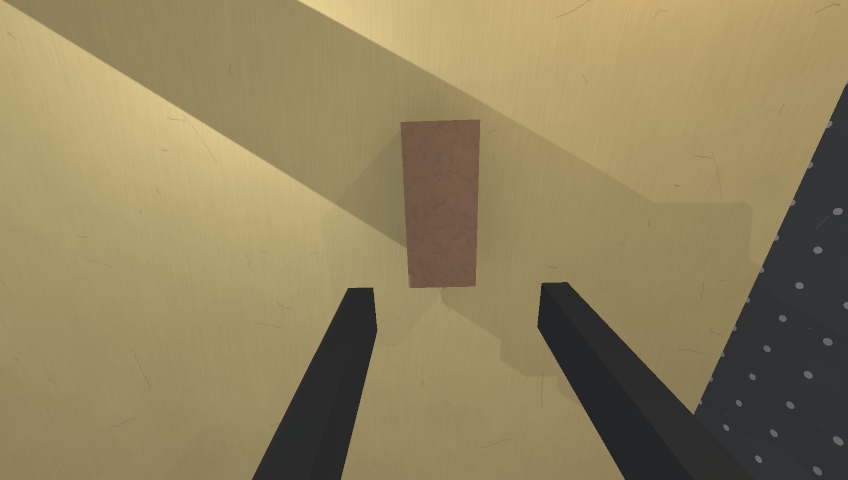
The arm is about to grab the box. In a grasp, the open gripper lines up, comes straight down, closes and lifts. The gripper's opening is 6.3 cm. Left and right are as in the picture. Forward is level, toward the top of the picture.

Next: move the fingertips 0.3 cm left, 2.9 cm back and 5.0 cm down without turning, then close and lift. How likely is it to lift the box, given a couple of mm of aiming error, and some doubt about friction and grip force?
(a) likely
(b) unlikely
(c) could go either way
b

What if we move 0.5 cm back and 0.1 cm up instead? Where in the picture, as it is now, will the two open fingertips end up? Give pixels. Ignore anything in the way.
[375, 322] and [538, 318]

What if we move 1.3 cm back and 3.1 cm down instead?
[386, 297] and [514, 294]
